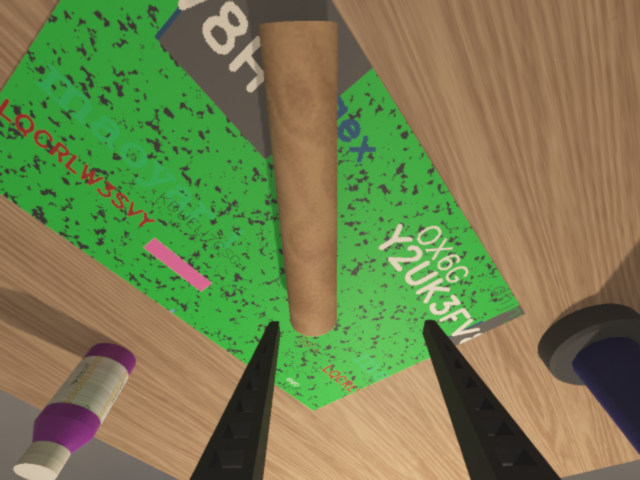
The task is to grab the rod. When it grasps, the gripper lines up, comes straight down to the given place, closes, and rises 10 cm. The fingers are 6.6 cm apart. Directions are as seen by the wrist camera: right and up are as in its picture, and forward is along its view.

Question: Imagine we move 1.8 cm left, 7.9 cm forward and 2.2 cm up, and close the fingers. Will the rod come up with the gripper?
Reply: Yes
